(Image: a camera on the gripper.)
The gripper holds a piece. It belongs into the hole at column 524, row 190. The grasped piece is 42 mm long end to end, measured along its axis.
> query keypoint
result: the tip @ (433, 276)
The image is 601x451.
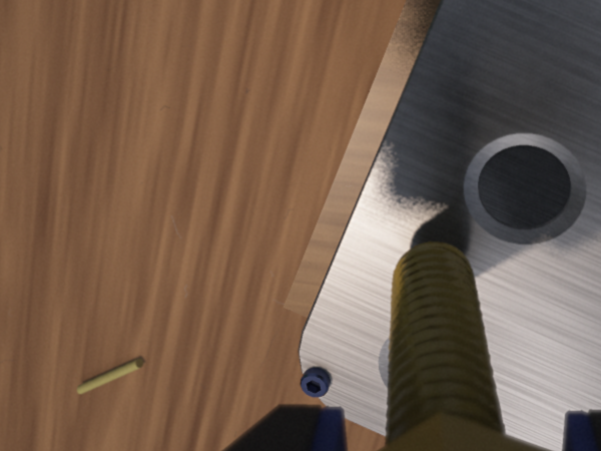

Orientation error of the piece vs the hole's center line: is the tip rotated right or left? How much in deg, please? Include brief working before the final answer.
Tip at (433, 276)
20 mm back along its center line: (441, 384)
If it were straight, that would be at (411, 386)
The difference has a component of 29.6 px right
At about 9.14 px/mm, that's 29.6 / 9.14 = 3.2 mm
Its rear end leans asin(3.2 / 20) = 9° that way, so its tip points left
So: left, 9°

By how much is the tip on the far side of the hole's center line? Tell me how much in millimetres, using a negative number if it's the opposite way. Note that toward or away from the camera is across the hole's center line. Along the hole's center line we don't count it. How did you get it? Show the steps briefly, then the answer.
Tip at (433, 276), hole at (524, 190)
Gap along the axis ≈ 3.9 mm
Pushed straight in, it lands at (436, 260)
Its miss has a component of 78.4 px away from the camera
Scale that way ≈ 6.06 px/mm
Offset = 78.4 / 6.06 = 12.9 mm
So: 12.9

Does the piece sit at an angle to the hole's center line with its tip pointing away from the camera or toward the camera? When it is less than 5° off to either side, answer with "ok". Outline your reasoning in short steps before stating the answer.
If it were straight, the piece would be seen about 35° from end-on
It's seen about 34° from end-on
Its rear end leans 35 - 34 = 1° toward the camera, so its tip points away from the camera
So: ok
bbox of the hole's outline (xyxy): [477, 146, 571, 232]
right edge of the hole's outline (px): (571, 194)
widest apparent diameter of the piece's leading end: 79 px
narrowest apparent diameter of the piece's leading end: 69 px
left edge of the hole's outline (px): (477, 186)
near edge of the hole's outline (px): (528, 147)
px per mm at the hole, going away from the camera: 6.4
